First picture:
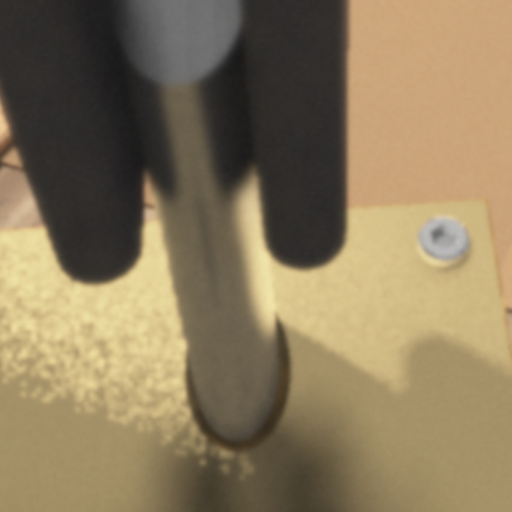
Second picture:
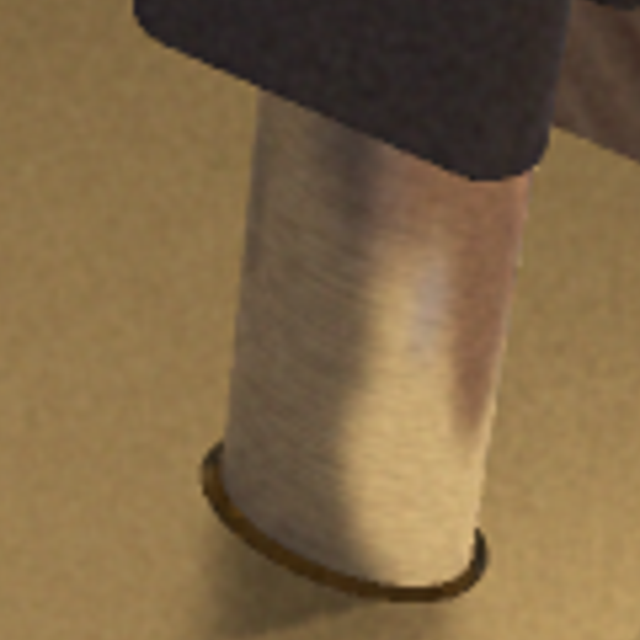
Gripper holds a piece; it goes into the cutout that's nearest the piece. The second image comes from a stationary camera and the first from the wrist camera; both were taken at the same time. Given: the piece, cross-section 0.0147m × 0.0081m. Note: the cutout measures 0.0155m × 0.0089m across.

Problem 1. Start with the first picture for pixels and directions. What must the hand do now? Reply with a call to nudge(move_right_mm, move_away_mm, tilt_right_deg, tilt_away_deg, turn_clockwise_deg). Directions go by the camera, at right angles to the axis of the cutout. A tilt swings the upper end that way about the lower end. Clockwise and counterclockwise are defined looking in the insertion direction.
nudge(0.1, -0.1, 0, 0, 0)
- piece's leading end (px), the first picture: (236, 366)
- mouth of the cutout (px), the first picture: (238, 367)
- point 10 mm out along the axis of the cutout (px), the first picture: (230, 319)
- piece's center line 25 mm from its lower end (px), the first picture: (215, 230)
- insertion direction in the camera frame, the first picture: [-0.07, 0.60, 0.80]
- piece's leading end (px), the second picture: (345, 511)
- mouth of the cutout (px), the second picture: (343, 514)
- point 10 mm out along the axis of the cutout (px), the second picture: (359, 384)
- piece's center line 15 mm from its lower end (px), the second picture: (370, 312)
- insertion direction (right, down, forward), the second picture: [-0.03, 0.61, 0.79]
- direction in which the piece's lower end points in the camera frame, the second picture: [-0.03, 0.61, 0.79]
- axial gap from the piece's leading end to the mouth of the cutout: 0.0002 m
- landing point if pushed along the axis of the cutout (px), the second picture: (344, 513)
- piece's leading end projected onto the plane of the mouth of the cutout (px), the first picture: (236, 367)
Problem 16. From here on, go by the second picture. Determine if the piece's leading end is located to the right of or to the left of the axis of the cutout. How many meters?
0.0001 m right
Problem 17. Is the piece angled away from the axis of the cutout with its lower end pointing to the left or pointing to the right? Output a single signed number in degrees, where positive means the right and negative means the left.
0
